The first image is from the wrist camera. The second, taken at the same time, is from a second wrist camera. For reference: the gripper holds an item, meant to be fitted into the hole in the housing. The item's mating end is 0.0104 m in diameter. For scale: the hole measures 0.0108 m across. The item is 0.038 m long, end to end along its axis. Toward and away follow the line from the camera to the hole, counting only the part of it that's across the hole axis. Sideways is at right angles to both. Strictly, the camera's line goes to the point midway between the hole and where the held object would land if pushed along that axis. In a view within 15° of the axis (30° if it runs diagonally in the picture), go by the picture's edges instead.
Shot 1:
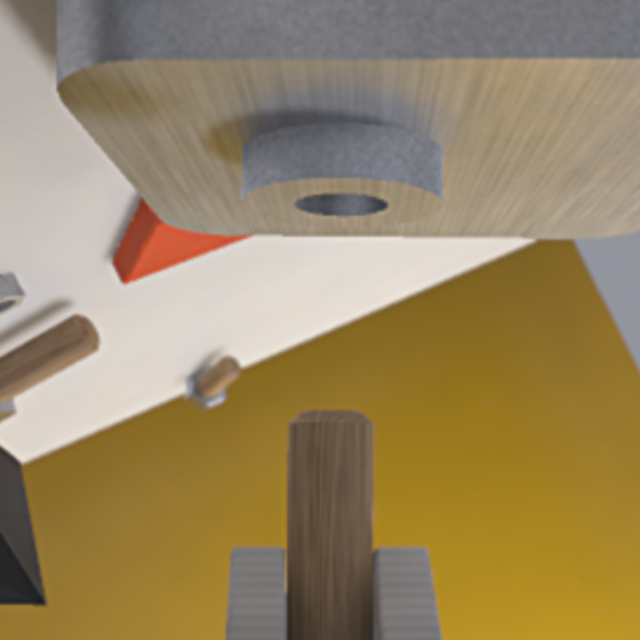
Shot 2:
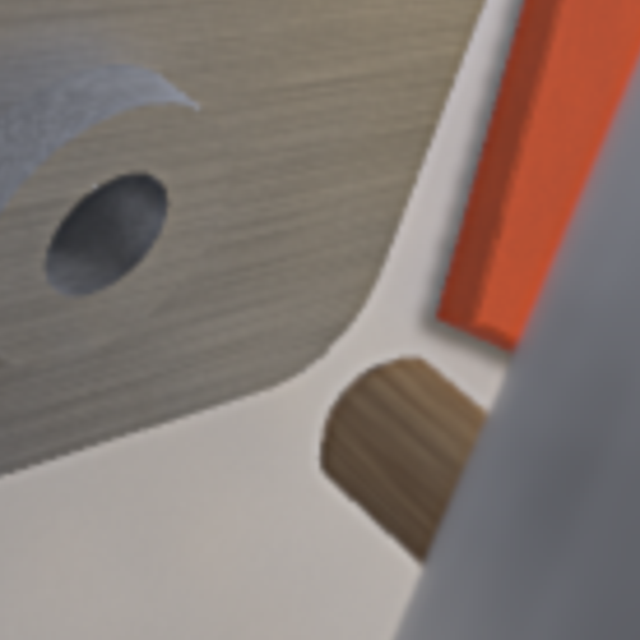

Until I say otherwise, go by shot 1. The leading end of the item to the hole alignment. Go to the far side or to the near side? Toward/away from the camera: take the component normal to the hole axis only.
Near side
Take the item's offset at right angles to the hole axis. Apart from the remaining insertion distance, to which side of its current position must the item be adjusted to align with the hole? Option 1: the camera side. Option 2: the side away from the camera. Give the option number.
1
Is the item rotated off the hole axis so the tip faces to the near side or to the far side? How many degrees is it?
Far side, 3 degrees
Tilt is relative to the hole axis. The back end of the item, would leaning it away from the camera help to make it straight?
Yes
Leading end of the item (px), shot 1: (331, 412)
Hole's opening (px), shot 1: (341, 205)
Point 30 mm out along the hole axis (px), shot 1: (334, 466)
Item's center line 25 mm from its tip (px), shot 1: (329, 619)
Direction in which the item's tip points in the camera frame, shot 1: [0.01, -1.00, 0.01]
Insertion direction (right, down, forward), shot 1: [0.02, -1.00, -0.04]
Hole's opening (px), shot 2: (108, 235)
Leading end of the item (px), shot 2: (364, 406)
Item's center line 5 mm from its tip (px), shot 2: (410, 447)
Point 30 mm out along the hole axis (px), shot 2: (380, 471)
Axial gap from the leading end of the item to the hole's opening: 23.6 mm
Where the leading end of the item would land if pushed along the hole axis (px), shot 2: (157, 231)
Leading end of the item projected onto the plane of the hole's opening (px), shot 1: (335, 215)
